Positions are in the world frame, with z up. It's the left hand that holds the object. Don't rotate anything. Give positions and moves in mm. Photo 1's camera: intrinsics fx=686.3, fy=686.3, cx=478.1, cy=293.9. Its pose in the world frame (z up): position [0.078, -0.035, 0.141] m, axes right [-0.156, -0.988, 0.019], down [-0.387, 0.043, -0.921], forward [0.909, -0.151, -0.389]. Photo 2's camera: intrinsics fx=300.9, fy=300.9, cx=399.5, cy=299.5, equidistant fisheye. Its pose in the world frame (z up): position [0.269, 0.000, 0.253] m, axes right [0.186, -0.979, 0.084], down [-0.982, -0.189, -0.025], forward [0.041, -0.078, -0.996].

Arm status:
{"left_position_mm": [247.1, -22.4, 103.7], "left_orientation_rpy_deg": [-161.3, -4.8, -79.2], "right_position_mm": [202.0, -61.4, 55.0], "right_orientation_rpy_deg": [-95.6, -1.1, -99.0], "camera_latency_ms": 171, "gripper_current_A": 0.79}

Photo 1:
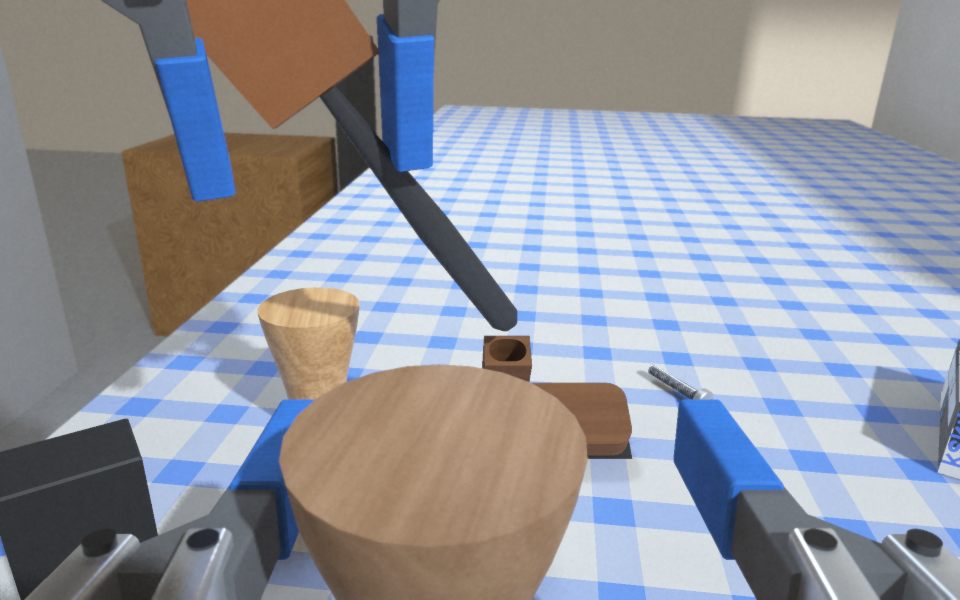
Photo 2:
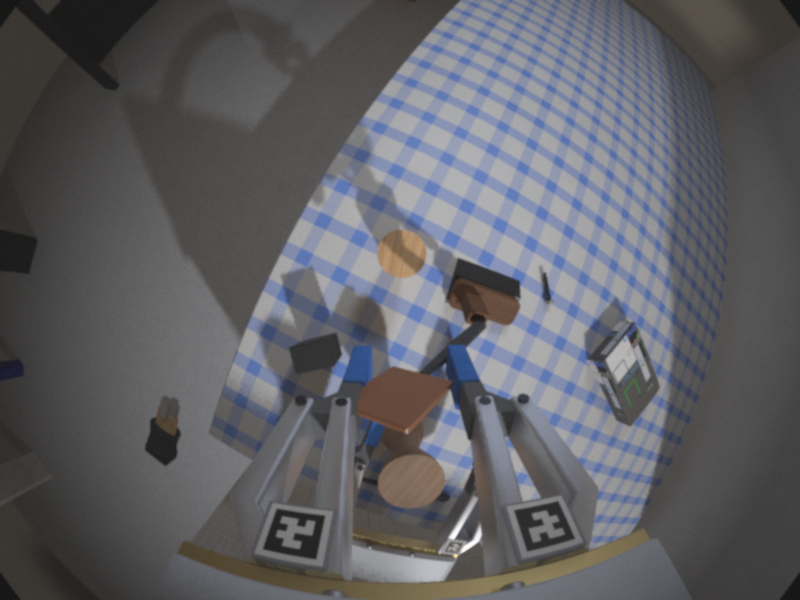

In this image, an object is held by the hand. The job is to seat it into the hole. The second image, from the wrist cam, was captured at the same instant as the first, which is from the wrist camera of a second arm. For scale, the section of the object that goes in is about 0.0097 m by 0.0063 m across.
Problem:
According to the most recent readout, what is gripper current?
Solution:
0.79 A
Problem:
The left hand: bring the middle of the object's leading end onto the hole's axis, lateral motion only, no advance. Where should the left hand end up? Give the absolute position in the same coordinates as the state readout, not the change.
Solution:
[245.4, -22.2, 102.8]
